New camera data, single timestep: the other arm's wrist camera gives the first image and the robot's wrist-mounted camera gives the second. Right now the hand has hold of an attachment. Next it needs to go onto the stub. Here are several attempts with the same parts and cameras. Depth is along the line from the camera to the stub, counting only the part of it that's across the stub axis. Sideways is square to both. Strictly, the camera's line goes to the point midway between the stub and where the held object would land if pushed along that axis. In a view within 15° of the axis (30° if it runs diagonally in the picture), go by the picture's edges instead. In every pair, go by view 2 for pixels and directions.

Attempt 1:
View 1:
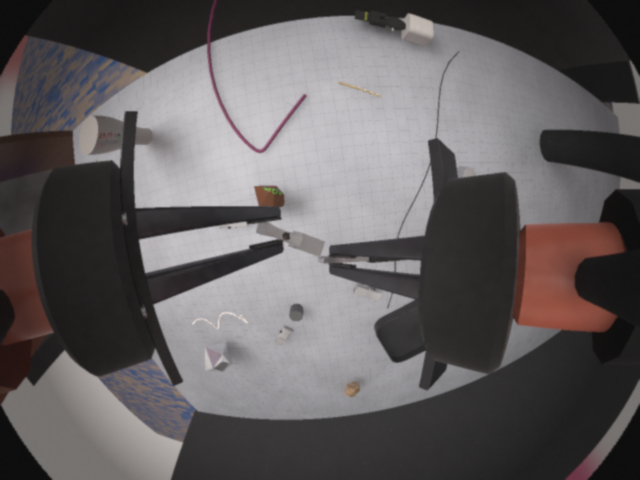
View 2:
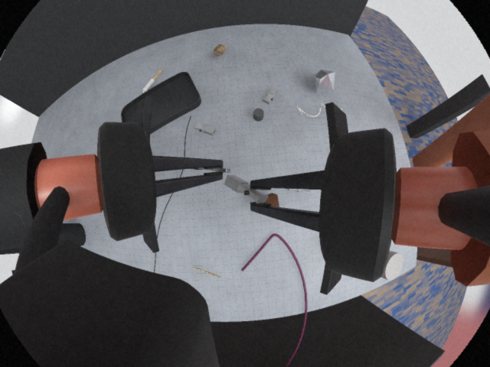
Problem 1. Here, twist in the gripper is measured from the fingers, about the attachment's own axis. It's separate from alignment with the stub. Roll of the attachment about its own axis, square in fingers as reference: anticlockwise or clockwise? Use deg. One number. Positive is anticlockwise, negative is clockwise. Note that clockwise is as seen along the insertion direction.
0

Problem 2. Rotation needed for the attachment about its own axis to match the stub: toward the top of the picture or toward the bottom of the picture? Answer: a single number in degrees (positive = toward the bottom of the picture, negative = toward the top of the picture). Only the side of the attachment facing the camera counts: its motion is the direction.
0

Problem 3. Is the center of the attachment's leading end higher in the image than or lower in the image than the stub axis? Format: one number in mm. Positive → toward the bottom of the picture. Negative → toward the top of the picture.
8.7
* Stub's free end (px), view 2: [228, 170]
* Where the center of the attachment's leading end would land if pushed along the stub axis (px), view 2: [227, 179]
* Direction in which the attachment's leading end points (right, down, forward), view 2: [-0.76, -0.44, 0.48]

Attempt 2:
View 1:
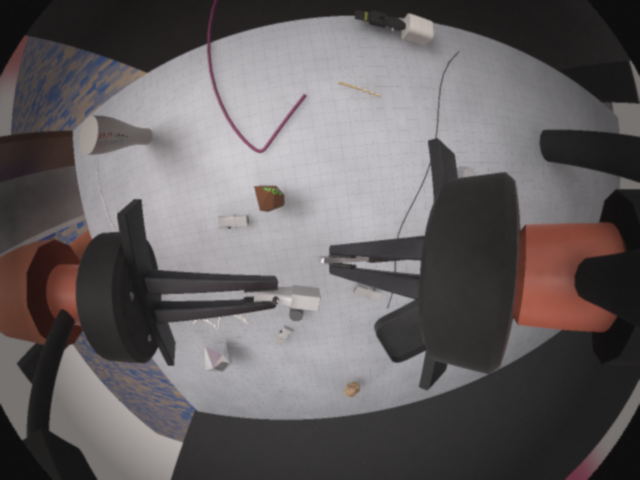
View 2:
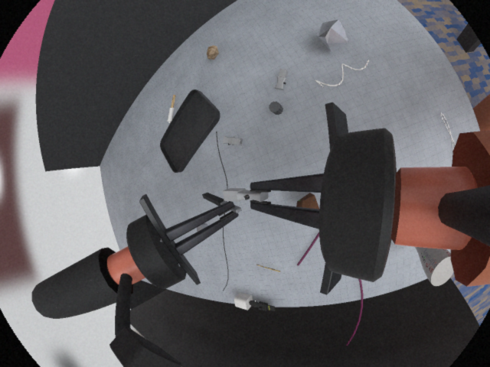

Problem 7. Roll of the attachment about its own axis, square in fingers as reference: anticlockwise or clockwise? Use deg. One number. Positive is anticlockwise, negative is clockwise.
9

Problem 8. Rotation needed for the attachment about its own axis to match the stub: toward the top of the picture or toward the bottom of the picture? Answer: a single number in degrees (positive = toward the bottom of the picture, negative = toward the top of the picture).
12

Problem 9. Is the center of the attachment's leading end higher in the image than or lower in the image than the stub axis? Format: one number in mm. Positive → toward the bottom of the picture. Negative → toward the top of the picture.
-11.7
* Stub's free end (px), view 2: [239, 210]
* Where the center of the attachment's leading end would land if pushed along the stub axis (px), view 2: [225, 193]
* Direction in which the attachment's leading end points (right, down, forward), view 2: [-0.85, 0.00, 0.53]
